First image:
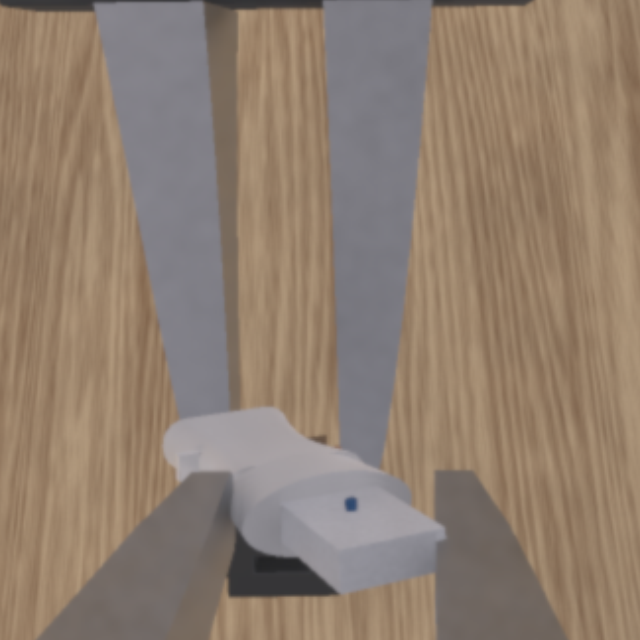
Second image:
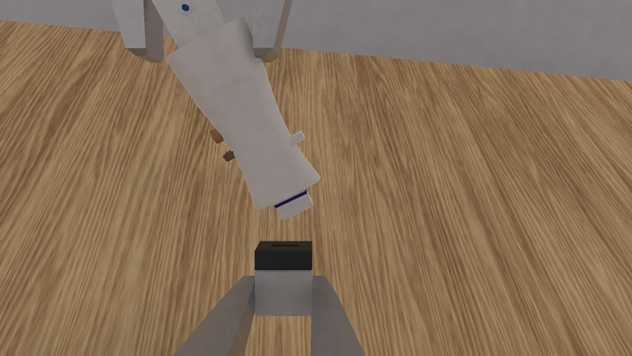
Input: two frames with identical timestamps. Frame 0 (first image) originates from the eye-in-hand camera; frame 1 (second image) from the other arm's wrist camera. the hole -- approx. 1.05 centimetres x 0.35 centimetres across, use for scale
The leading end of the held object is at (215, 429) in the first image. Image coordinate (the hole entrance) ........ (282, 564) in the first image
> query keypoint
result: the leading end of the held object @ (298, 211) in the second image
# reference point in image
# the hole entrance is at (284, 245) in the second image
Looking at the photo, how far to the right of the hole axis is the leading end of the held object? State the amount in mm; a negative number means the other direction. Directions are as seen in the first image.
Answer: -17.7
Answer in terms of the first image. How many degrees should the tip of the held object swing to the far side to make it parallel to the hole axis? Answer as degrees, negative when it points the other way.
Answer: -19.4
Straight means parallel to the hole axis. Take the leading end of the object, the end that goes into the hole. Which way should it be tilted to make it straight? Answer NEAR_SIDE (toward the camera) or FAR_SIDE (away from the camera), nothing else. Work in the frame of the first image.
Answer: NEAR_SIDE
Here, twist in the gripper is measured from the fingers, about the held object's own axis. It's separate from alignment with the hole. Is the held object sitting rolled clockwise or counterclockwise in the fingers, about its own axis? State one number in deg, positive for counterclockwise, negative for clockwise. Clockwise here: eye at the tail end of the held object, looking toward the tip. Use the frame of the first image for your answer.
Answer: 2.8
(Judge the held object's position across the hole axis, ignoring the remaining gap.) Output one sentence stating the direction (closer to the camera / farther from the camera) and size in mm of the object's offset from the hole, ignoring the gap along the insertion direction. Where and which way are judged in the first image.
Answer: The object is 33.0 mm closer to the camera.
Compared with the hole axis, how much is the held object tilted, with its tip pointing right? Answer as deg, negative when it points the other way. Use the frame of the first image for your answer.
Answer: -21.2
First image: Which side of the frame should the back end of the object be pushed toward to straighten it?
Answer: Left
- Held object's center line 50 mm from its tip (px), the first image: (325, 509)
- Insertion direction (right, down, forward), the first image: [-0.01, -0.24, 0.97]
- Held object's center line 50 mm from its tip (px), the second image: (208, 44)
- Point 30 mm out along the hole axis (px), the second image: (284, 166)
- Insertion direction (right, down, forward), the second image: [0.00, 1.00, 0.09]
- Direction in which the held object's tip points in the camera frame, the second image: [0.44, 0.86, 0.27]
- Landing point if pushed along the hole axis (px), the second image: (298, 279)
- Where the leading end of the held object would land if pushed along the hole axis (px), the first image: (234, 381)
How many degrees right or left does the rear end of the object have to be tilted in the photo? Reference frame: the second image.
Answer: 26.7° right.
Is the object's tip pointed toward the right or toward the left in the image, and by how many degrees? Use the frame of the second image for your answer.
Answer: Toward the right, 26.7°
